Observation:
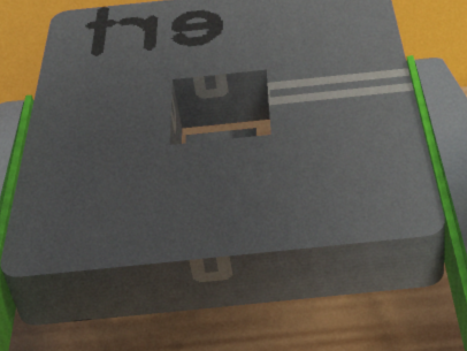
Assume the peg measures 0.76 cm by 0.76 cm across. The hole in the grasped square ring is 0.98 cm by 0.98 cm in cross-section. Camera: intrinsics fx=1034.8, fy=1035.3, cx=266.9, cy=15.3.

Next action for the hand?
It's lined up and straight, so slide it straight on.
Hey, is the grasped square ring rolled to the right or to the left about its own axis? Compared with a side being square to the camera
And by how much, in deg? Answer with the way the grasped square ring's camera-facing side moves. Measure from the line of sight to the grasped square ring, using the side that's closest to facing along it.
6 degrees left
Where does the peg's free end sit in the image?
(221, 156)
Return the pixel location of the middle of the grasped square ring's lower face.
(228, 155)
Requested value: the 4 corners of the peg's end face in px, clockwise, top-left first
(185, 134), (256, 127), (259, 179), (184, 186)
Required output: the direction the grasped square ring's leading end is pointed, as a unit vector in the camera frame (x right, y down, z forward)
[0.10, 0.80, 0.59]
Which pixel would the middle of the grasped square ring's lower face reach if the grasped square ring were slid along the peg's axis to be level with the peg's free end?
(228, 157)
